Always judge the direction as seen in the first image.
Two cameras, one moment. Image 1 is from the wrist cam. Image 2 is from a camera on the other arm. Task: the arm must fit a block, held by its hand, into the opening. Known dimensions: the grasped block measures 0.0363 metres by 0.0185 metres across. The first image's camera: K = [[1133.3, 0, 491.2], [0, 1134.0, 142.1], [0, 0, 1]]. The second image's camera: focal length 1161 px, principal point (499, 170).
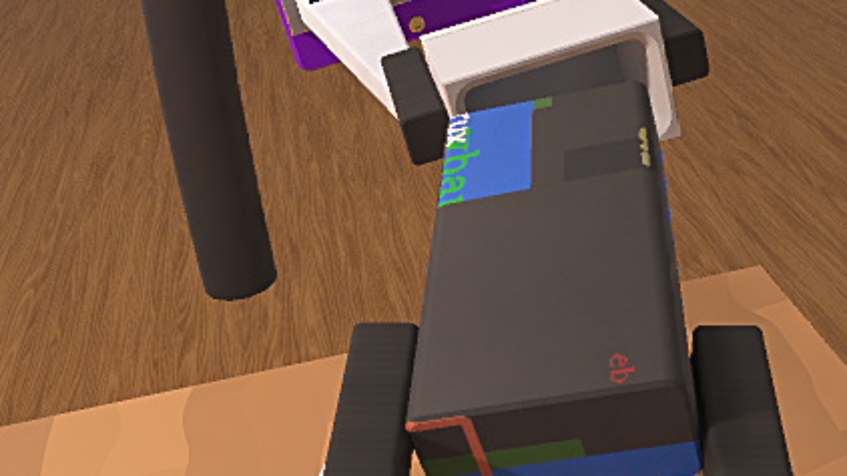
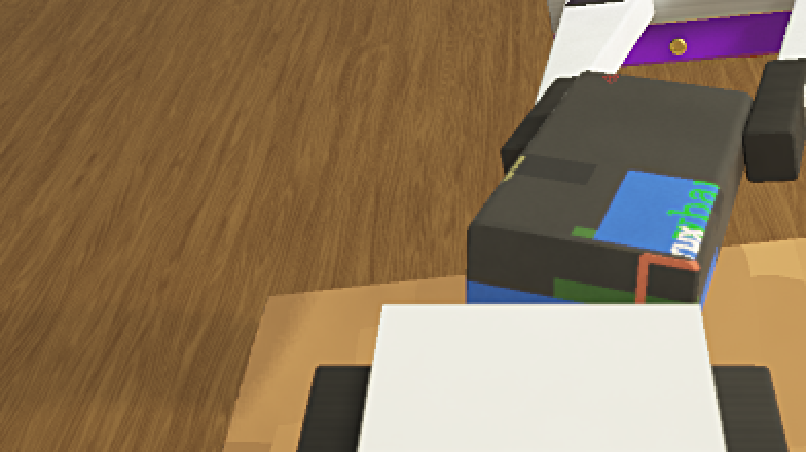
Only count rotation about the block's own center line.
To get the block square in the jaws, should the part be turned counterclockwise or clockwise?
Clockwise
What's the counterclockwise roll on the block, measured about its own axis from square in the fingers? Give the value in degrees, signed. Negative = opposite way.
13
